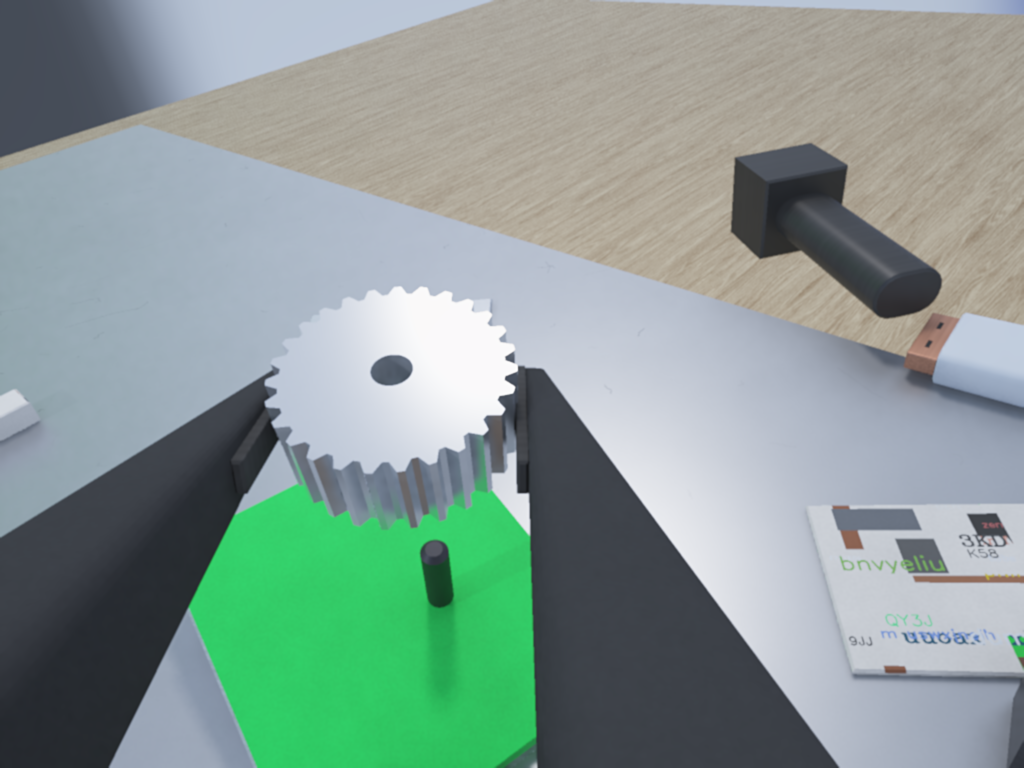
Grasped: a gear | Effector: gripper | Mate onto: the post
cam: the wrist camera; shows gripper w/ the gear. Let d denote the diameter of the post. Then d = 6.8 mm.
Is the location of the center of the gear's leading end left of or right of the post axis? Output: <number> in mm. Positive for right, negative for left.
-2.3
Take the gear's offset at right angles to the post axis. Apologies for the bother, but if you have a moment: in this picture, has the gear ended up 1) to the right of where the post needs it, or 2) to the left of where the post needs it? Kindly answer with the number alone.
2
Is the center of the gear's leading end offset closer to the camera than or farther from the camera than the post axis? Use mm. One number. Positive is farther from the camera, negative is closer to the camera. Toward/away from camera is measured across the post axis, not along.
2.4
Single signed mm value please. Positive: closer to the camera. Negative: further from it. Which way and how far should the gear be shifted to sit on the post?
2.4
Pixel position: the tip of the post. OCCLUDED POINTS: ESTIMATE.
(433, 549)
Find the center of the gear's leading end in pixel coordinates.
(404, 429)
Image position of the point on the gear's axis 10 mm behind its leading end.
(397, 396)
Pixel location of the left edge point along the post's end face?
(425, 550)
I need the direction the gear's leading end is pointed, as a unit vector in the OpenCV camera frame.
[0.03, 0.66, 0.75]
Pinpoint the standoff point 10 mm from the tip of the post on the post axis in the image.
(430, 525)
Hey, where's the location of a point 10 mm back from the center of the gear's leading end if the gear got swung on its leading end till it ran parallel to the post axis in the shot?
(399, 394)
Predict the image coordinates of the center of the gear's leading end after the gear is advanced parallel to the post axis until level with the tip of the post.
(422, 541)
